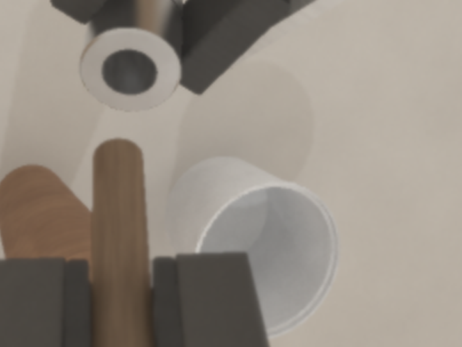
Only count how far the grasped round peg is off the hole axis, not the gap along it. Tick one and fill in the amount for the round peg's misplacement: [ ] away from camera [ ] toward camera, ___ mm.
Toward camera, 1.8 mm

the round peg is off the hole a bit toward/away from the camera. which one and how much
toward, 1.8 mm

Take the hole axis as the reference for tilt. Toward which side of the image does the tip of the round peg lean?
Left

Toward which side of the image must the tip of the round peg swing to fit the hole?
Right

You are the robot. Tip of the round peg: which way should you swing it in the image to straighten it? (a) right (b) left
a
